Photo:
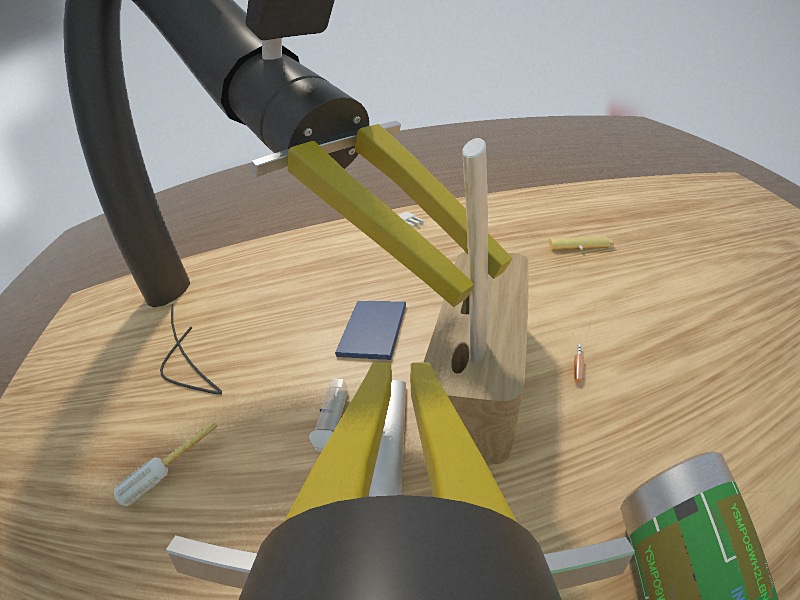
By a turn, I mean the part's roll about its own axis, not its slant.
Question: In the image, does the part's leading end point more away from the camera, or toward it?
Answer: Away

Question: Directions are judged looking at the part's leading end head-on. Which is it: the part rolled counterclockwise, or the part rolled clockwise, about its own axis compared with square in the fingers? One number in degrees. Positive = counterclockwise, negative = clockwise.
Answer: -29
